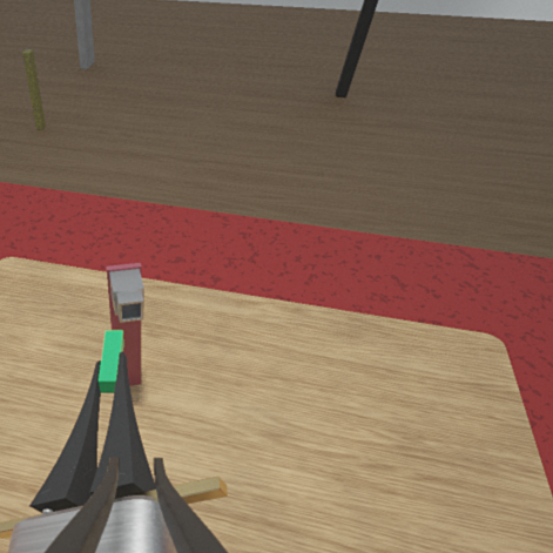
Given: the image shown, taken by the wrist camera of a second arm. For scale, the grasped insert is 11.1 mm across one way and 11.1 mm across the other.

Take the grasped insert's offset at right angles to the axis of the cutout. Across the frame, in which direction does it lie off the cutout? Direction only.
left
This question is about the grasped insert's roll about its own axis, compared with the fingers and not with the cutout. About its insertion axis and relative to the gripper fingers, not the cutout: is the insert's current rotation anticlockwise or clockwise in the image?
clockwise
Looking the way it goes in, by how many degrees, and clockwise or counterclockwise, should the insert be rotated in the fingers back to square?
It should be rotated 28° counterclockwise back to square.
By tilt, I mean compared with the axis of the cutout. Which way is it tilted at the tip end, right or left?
right
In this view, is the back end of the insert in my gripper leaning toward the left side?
Yes
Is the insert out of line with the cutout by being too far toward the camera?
No
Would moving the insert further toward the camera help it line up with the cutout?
Yes
